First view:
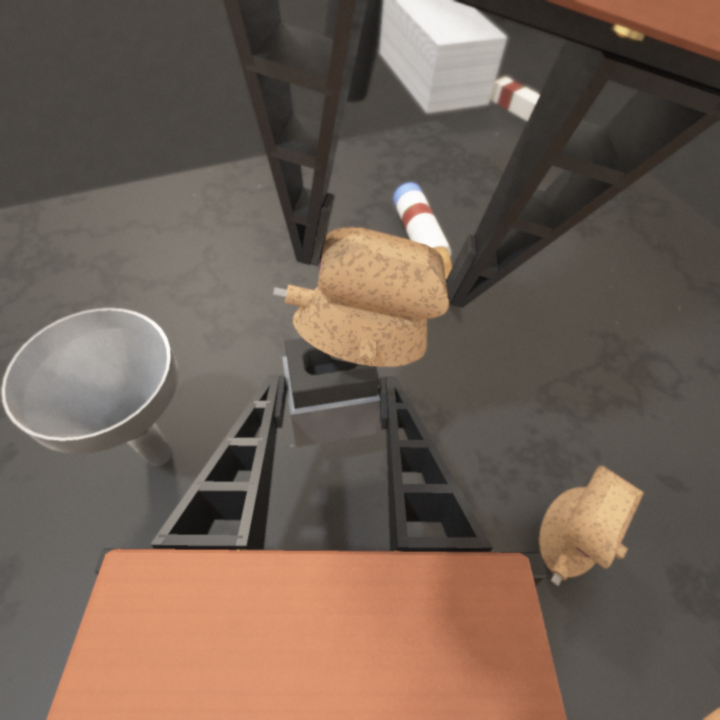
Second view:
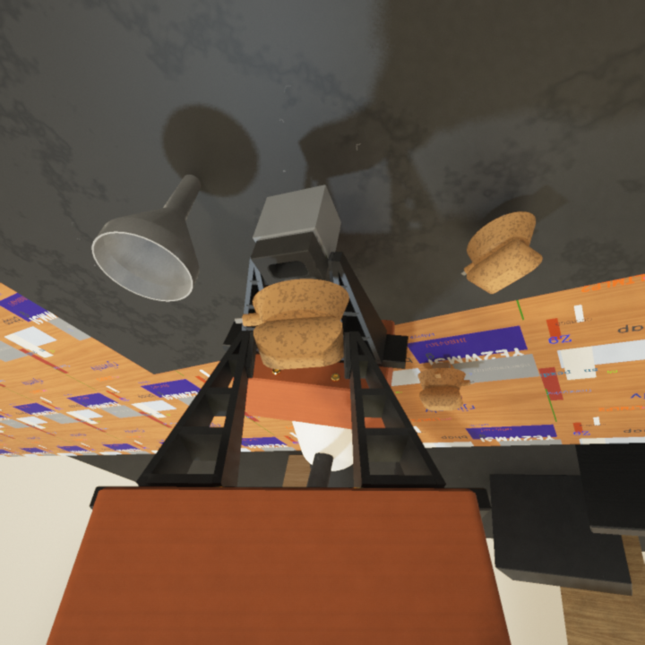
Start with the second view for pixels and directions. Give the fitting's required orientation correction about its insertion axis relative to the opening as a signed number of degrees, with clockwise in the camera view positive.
-15.0°
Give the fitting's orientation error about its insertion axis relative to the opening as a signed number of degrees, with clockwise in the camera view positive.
15.0°
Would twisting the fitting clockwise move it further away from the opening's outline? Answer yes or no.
Yes
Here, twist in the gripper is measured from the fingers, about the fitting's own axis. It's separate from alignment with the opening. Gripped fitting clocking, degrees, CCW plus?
+5.8°
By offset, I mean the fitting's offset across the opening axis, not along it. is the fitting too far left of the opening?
no
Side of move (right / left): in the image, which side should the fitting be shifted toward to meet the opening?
Left
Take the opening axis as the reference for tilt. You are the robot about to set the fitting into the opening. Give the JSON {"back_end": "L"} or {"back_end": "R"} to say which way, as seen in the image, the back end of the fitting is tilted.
{"back_end": "R"}
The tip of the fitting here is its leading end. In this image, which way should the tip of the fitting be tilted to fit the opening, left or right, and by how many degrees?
Right, 8.7 degrees
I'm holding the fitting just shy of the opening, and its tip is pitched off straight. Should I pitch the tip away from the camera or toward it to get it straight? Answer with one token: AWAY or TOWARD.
TOWARD
